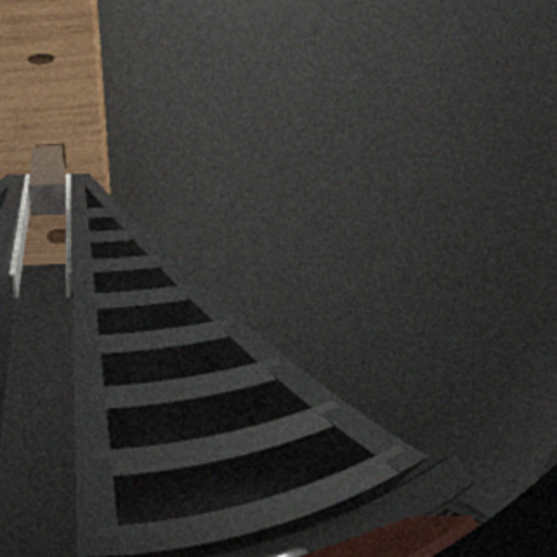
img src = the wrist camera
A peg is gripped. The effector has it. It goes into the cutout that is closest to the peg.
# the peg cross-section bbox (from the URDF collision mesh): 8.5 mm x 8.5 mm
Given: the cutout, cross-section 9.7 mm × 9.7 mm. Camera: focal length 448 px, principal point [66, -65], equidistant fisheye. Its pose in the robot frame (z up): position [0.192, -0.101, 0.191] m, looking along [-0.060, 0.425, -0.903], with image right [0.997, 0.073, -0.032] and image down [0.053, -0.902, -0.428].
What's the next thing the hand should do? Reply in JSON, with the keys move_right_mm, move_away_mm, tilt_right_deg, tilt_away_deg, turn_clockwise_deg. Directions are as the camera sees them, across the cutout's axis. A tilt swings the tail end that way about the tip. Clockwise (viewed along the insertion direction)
{"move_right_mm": 1.1, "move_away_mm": 9.0, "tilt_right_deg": -2, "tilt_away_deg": 6, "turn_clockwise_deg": -3}

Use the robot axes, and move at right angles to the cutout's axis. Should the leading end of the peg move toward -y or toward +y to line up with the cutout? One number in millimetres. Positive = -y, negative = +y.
8

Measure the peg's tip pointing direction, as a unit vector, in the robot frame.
[-0.10, 0.32, -0.94]

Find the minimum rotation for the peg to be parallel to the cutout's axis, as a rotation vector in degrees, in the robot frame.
[6, -2, -1]

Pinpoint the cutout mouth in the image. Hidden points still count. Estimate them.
[51, 156]

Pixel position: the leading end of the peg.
[47, 159]

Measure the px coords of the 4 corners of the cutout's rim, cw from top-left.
[35, 145], [64, 143], [66, 168], [38, 169]

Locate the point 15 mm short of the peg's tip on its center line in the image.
[47, 180]

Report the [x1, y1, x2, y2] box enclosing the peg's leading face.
[31, 145, 62, 172]

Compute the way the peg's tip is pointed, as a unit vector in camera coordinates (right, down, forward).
[-0.05, 0.11, 0.99]

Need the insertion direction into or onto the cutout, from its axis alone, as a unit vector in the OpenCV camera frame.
[0.00, 0.01, 1.00]

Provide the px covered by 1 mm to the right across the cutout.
3.0

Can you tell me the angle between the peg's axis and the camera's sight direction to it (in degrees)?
22.2

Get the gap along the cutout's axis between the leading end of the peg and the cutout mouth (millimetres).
19

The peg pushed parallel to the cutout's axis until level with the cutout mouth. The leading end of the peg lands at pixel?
[49, 132]

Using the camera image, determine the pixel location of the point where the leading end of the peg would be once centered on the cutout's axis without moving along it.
[49, 185]
